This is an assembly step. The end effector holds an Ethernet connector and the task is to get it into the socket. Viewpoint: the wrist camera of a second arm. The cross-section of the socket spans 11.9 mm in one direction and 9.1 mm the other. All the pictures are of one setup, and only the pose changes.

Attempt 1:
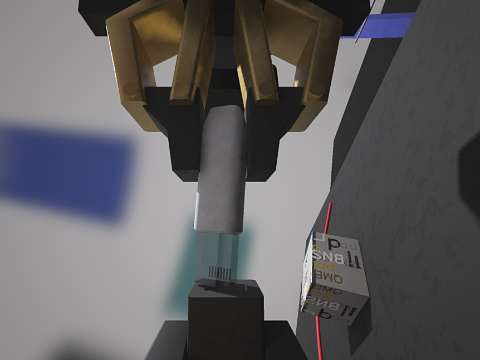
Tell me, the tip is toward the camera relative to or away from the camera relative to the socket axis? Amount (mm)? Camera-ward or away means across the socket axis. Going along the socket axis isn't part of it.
3.2 mm away
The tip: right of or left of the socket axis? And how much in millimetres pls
3.3 mm left
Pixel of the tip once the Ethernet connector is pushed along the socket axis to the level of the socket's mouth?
[214, 284]

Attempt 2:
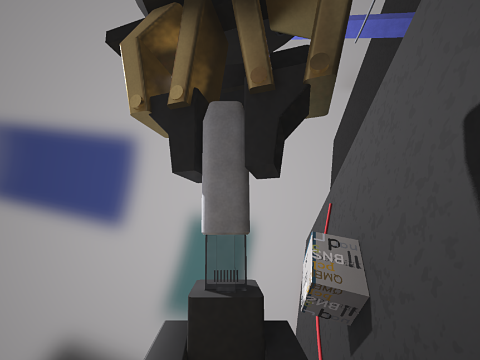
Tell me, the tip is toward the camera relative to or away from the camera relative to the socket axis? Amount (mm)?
0.1 mm toward
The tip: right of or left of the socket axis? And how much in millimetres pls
0.0 mm
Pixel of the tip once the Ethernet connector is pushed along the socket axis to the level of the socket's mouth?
[225, 287]

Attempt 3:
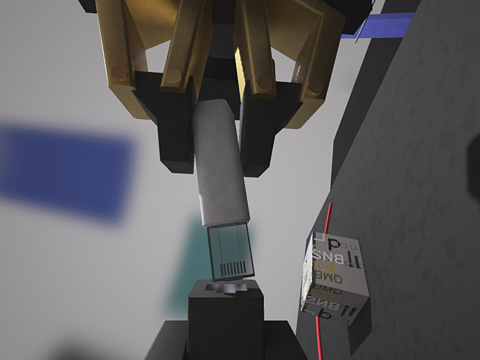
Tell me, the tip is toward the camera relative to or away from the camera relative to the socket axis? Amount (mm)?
1.5 mm toward
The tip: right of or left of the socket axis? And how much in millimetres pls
2.3 mm right
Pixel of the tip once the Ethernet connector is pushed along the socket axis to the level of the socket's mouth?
[234, 288]

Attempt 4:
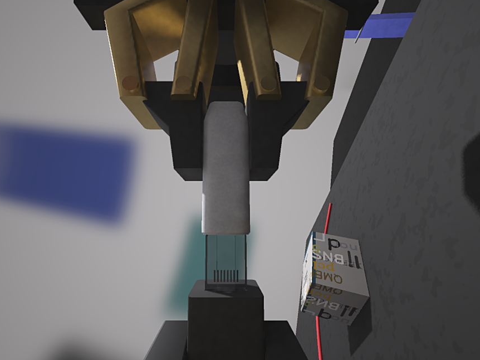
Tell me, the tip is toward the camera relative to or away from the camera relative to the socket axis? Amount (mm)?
0.0 mm
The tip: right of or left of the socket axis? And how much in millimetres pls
0.0 mm
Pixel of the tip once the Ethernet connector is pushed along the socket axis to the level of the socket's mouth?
[226, 287]

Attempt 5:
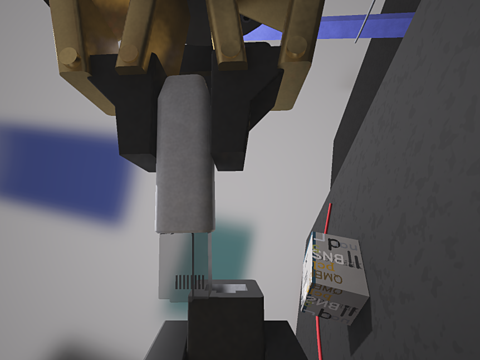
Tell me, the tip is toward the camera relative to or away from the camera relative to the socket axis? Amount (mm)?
10.0 mm toward
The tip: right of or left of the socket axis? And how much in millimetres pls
10.3 mm left
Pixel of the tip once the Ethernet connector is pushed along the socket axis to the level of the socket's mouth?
[186, 299]

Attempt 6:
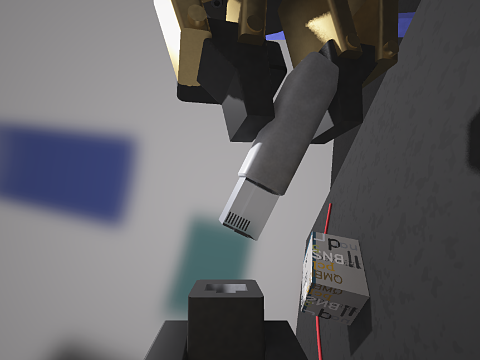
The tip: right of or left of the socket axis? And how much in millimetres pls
3.3 mm right
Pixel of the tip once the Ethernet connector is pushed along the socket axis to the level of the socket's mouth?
[237, 287]

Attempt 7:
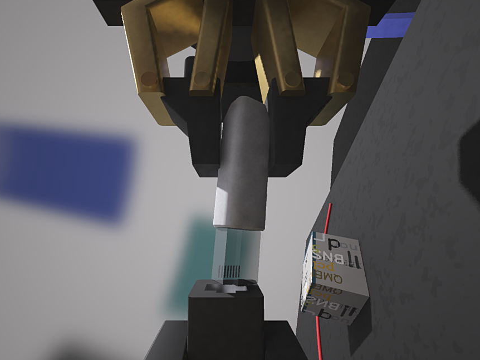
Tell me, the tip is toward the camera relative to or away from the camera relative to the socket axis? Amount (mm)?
1.1 mm toward
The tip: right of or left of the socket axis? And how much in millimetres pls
2.4 mm right
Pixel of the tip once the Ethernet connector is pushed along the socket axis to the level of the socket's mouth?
[234, 288]
